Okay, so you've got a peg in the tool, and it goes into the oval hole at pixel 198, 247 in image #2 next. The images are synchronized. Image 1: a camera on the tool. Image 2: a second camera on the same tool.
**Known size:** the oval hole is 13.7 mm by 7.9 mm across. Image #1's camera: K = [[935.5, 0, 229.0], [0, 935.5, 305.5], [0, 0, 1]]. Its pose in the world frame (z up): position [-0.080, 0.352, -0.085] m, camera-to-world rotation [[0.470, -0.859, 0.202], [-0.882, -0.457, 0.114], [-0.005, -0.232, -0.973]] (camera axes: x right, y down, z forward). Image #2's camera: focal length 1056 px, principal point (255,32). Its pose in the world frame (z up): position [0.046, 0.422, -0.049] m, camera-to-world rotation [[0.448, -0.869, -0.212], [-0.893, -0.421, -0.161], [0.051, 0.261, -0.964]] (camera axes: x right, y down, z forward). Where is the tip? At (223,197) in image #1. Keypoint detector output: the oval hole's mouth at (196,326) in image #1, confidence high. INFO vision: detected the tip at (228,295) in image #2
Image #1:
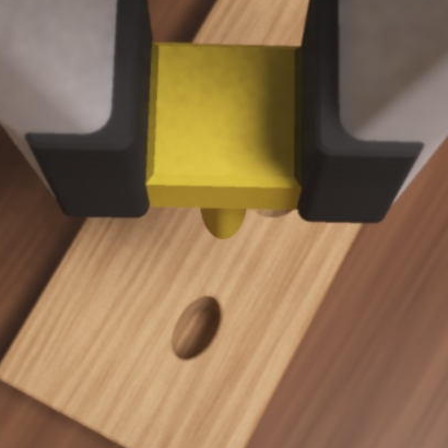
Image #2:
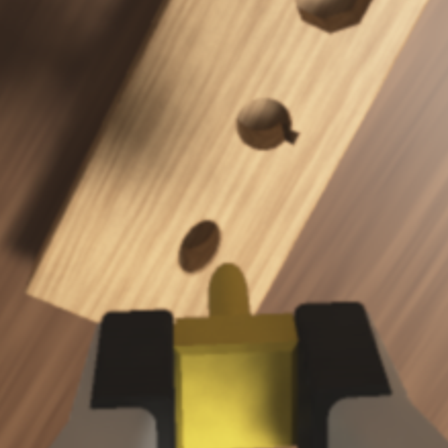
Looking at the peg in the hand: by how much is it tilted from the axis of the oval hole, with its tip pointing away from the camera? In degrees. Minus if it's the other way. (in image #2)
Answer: -1

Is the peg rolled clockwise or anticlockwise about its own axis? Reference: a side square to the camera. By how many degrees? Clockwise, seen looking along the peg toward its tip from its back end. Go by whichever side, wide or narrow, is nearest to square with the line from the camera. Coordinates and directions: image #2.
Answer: 4 deg clockwise

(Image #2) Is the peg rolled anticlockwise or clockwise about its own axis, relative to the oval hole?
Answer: Anticlockwise

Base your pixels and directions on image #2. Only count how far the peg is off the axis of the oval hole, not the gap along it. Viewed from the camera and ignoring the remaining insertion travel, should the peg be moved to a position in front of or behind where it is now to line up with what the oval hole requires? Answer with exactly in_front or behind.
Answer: behind

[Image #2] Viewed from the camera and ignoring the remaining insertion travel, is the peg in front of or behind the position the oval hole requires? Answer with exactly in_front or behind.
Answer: in_front

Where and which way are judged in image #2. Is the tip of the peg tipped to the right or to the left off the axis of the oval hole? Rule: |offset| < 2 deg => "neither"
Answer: neither

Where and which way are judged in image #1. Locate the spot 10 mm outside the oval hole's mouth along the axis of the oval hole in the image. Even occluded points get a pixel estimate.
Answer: (194,315)

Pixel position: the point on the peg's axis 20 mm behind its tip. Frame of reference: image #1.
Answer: (224,147)

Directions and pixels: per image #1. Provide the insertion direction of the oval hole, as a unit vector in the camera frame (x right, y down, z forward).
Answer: [0.01, 0.23, 0.97]

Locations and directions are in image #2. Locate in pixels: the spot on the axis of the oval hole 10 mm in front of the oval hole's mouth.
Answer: (198,269)

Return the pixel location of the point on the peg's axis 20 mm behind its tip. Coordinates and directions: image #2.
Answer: (233,358)

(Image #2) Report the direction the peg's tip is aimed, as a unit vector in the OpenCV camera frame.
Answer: [-0.07, -0.27, 0.96]

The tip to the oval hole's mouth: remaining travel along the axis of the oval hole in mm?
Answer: 41.7 mm

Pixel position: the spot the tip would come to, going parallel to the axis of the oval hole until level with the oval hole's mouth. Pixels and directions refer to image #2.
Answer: (223,199)

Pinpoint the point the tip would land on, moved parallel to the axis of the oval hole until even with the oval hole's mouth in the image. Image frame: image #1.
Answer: (226,271)

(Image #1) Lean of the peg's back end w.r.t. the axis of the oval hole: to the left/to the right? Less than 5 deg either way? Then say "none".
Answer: none
